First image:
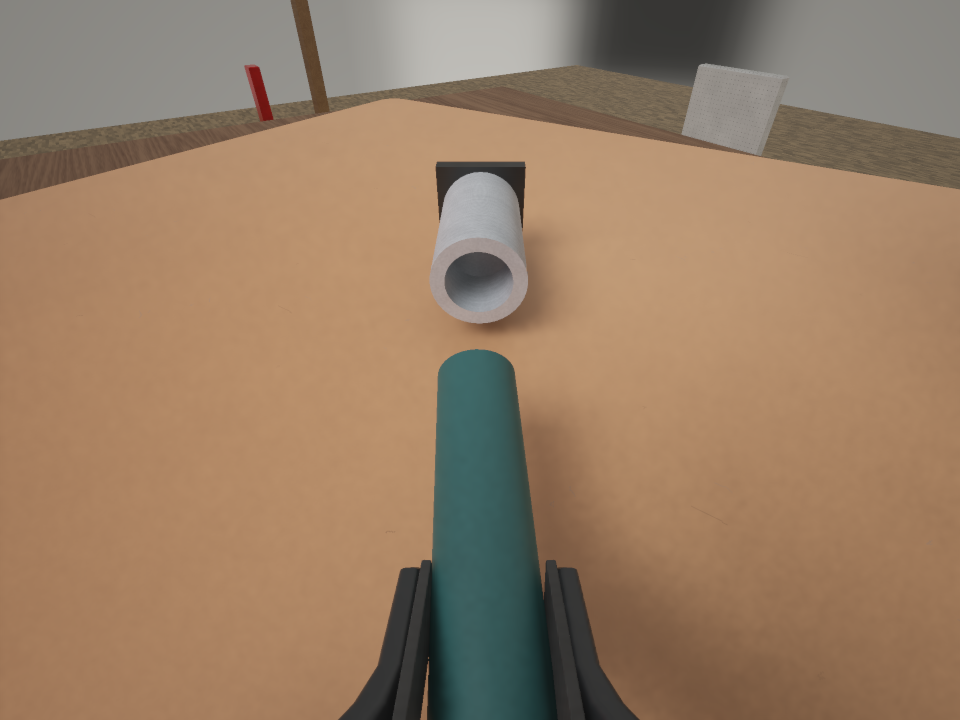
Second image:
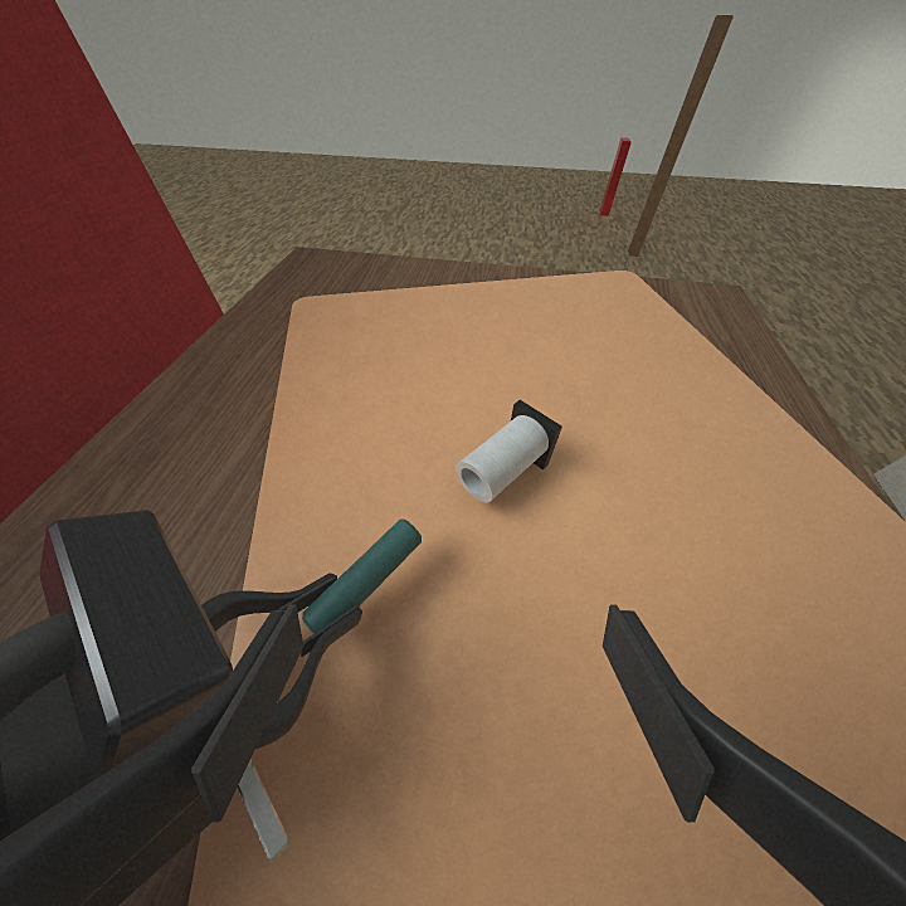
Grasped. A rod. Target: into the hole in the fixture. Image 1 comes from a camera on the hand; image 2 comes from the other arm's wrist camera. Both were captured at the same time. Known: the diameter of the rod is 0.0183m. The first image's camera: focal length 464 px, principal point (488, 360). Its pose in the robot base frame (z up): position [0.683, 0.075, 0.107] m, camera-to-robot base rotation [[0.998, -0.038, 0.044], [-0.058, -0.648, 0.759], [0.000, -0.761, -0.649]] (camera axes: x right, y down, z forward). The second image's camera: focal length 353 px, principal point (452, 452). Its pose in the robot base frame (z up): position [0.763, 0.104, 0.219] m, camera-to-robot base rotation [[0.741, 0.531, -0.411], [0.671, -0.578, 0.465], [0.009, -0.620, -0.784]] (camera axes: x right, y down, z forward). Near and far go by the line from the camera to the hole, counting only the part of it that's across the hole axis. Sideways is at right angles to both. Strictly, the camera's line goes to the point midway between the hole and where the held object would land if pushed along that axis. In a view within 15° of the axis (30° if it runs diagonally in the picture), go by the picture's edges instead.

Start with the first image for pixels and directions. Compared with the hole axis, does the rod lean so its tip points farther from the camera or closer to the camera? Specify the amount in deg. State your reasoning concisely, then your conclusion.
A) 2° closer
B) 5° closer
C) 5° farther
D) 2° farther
Tip at (476, 371)
50 mm back along its center line: (486, 593)
If it were straight, that would be at (469, 582)
The difference has a component of 11.7 px farther from the camera
At about 2.75 px/mm, that's 11.7 / 2.75 = 4.3 mm
Its back end leans asin(4.3 / 50) = 5° that way, so its tip points closer to the camera
Final answer: B
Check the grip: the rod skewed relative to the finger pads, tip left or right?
left
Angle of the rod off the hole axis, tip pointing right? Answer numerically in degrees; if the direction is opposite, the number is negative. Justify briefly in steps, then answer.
Tip at (476, 371)
50 mm back along its center line: (486, 593)
If it were straight, that would be at (469, 582)
The difference has a component of 17.7 px right
At about 6.22 px/mm, that's 17.7 / 6.22 = 2.8 mm
Its back end leans asin(2.8 / 50) = 3° that way, so its tip points left
Final answer: -3
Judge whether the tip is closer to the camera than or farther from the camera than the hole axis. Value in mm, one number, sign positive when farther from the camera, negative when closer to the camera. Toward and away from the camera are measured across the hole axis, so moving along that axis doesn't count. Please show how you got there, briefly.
The first image: tip at (476, 371), hole at (478, 283)
The second image: tip at (412, 528), hole at (473, 482)
Let g be the gap along the axis, d the offset away from the first image's camera, and s the offset to the right in the first image
s ≈ 0.0 mm
In the first image it looks 20.8 mm out along the axis: 0.52 g + 0.86 d = 20.8
In the second image it looks 43.8 mm out along the axis: 0.9 g + 0.41 d - 0.15 s = 43.8
Solving: g = 52.0 mm, d = -7.2 mm
Final answer: -7.2
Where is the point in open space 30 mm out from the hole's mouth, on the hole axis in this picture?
(477, 338)
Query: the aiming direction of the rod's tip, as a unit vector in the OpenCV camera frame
[-0.05, -0.71, 0.70]
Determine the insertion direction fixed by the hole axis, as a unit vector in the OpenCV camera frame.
[0.00, -0.65, 0.76]
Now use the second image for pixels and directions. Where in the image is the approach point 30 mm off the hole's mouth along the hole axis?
(440, 510)
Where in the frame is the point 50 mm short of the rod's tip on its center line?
(343, 596)
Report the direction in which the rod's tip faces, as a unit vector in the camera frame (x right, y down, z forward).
[0.67, -0.63, 0.39]
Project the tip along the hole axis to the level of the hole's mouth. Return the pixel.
(474, 476)
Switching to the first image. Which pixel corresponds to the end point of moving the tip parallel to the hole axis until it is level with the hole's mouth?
(479, 264)
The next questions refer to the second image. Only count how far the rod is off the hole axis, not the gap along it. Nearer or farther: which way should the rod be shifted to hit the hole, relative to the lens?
Farther
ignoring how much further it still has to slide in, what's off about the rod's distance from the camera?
it's too close
